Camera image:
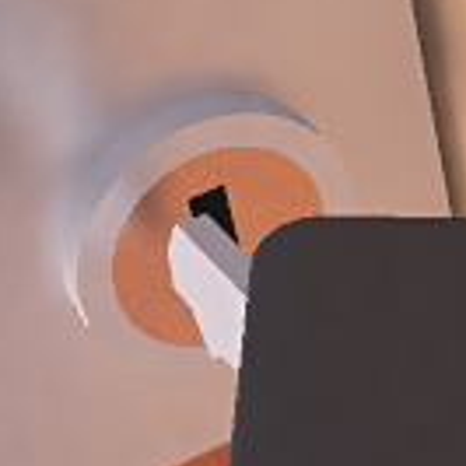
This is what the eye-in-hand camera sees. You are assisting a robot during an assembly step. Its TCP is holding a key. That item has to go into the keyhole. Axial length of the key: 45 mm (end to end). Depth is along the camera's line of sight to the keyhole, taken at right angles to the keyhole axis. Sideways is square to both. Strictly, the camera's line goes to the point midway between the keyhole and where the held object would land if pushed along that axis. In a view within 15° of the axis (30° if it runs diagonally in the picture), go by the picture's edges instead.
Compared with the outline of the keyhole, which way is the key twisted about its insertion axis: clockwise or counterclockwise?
It's twisted clockwise.
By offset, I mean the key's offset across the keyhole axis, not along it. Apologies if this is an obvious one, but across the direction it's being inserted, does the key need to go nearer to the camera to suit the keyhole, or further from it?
further
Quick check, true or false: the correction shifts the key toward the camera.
False
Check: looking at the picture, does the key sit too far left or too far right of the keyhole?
Too far left
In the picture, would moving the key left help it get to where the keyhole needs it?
No
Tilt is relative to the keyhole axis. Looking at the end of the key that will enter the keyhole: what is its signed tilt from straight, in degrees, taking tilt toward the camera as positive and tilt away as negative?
-9°
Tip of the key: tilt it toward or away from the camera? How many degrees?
Toward, 9°
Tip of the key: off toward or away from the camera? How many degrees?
Away, 9°
